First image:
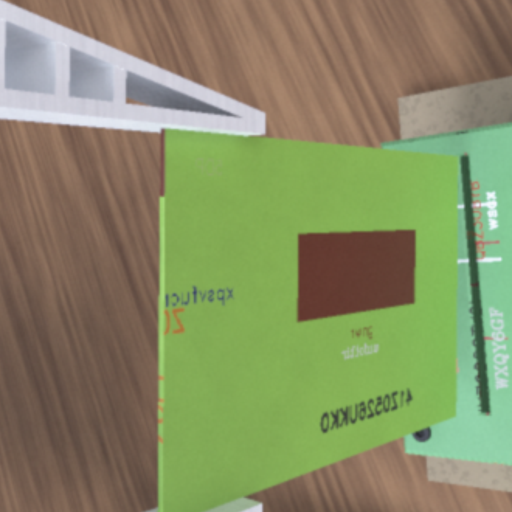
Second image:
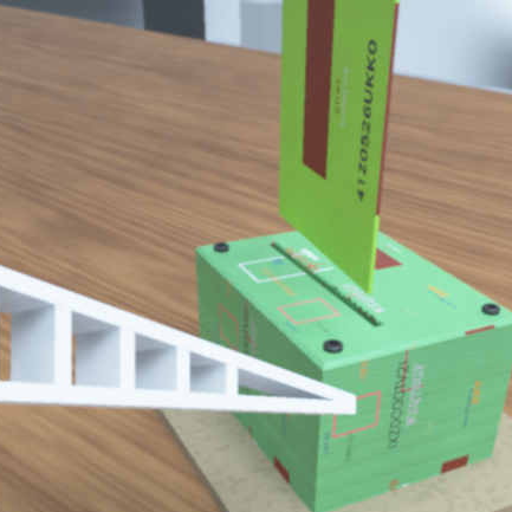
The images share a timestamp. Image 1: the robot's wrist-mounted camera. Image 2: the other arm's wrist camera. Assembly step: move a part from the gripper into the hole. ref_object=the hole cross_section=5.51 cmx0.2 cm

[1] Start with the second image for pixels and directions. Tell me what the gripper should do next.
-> Twist the part 5° counterclockwise, as seen from its back end. Then slide it straight in.
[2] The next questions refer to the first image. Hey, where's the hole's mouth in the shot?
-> [473, 282]
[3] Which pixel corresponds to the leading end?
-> [455, 285]
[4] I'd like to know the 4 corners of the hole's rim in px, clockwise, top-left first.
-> [458, 157], [467, 156], [488, 411], [479, 411]
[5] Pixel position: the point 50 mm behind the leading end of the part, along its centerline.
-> [315, 305]
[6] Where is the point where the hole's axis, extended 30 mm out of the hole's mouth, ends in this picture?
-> [402, 292]
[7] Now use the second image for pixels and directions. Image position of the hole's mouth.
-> [319, 279]
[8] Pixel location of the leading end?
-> [320, 250]
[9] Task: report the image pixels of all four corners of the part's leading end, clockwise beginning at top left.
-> [280, 216], [283, 216], [368, 292], [365, 292]
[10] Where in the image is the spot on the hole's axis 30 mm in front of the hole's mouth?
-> [325, 156]
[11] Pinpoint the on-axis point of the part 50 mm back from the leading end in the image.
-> [331, 19]
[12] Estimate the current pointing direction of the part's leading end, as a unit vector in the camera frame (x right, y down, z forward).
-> [-0.03, 0.81, 0.58]
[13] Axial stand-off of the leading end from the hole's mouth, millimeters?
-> 7.7 mm
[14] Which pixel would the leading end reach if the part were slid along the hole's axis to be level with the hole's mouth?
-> [318, 279]
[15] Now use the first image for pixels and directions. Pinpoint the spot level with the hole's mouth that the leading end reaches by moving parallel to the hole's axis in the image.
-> [472, 283]
